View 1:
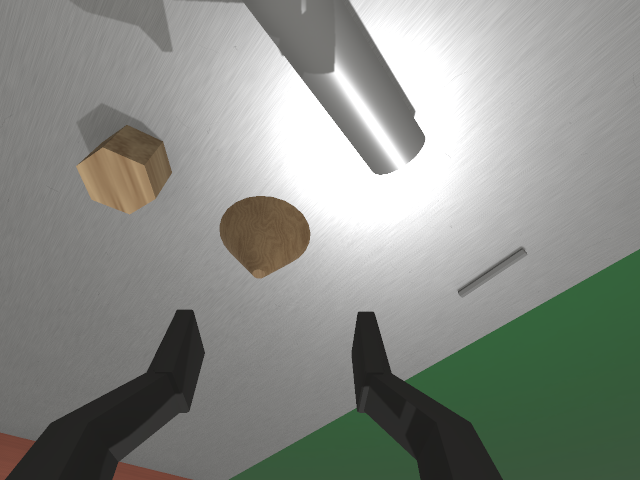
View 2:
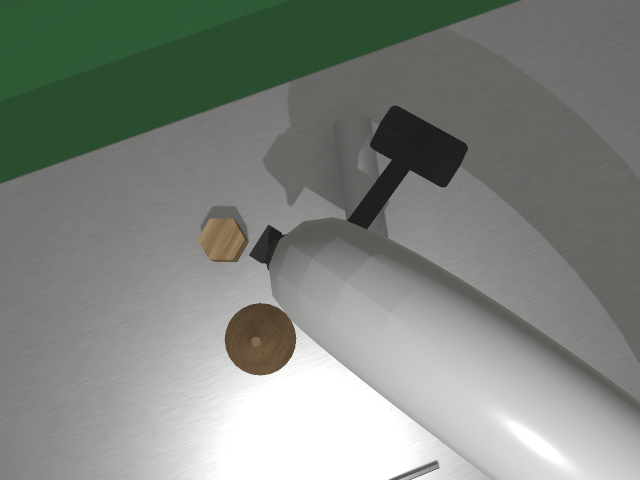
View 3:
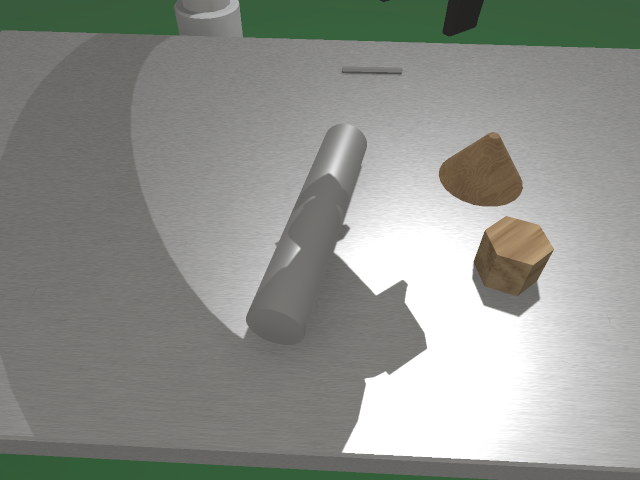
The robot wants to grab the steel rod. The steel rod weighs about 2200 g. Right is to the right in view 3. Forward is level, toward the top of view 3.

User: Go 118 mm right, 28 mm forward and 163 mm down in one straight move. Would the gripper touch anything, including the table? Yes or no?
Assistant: Yes
